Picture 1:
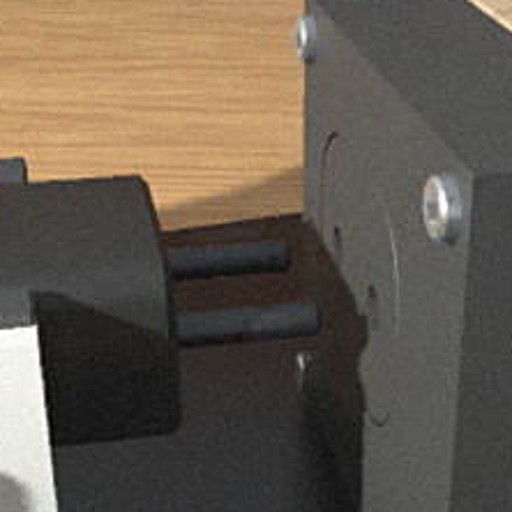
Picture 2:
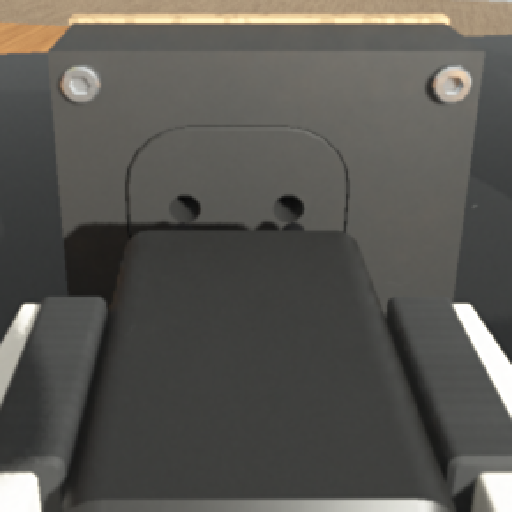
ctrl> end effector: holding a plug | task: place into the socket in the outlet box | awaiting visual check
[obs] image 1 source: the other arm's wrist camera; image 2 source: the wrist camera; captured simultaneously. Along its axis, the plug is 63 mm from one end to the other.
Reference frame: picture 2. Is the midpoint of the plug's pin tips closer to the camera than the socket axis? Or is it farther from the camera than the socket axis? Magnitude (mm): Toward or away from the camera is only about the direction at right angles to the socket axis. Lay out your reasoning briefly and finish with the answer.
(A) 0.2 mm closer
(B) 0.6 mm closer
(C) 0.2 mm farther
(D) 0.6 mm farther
Picture 2: tip at (238,232), socket at (236,208)
Picture 1: tip at (302,285), socket at (354,276)
Let g be the gap along the axis, d the offset away from picture 2's camera, and s the offset to the right in picture 2
s ≈ 0.0 mm
In picture 2 it looks 4.0 mm out along the axis: 0.48 g + 0.88 d = 4.0
In picture 1 it looks 7.0 mm out along the axis: 0.97 g + 0.09 d - 0.21 s = 7.0
Solving: g = 7.2 mm, d = 0.6 mm
=> D
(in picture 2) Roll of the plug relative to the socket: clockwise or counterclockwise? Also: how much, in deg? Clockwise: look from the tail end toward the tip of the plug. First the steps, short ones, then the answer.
Across its tip, its midline runs from (171,232) to (304,232)
Matched to the socket, that would run from (171,232) to (304,232)
So it's rolled about 0°
=> 0°
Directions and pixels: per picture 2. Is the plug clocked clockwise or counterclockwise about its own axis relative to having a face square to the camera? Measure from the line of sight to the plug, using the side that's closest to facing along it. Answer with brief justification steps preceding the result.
Across its tip, its midline runs from (171,232) to (304,232)
Square to the camera, that would run from (171,235) to (304,229)
So it's rolled about 3° clockwise
=> Clockwise
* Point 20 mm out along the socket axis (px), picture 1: (205,289)
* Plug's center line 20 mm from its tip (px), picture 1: (150,299)
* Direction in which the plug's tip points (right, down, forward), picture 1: [0.98, -0.10, 0.19]
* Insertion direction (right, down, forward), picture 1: [0.98, -0.10, 0.19]
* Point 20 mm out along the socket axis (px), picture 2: (240,271)
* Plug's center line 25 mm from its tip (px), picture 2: (242,326)
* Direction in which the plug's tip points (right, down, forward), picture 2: [0.00, -0.31, 0.95]
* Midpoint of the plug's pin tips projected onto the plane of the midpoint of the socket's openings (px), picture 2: (236,211)
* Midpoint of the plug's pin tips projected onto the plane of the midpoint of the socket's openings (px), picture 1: (354,280)
